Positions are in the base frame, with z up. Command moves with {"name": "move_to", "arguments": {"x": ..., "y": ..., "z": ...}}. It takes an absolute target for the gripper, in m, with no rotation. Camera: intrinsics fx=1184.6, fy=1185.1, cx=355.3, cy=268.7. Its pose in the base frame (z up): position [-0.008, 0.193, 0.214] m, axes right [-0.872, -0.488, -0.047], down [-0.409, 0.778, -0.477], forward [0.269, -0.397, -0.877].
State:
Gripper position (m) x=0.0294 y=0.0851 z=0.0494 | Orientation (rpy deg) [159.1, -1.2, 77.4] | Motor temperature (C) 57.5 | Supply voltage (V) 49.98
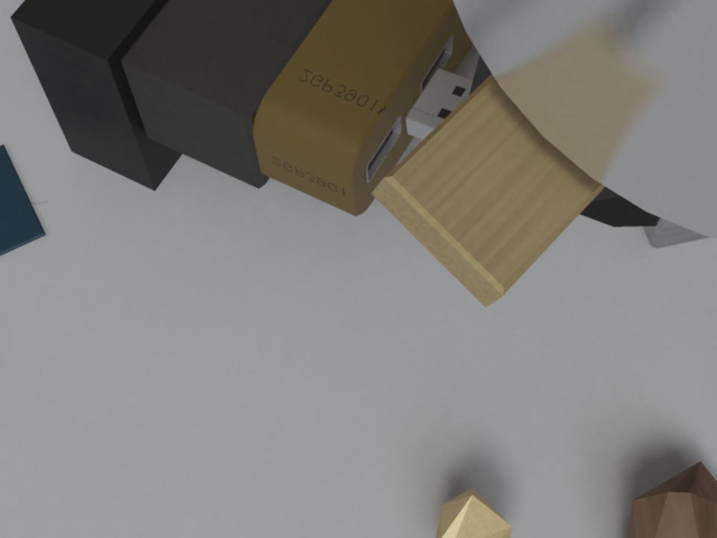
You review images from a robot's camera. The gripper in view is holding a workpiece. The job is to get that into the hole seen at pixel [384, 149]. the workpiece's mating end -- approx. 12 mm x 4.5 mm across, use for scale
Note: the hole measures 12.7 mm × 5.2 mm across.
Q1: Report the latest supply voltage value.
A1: 49.98 V
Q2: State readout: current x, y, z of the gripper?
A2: x=0.0294 y=0.0851 z=0.0494
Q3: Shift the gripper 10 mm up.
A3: {"name": "move_to", "arguments": {"x": 0.0294, "y": 0.0851, "z": 0.0594}}
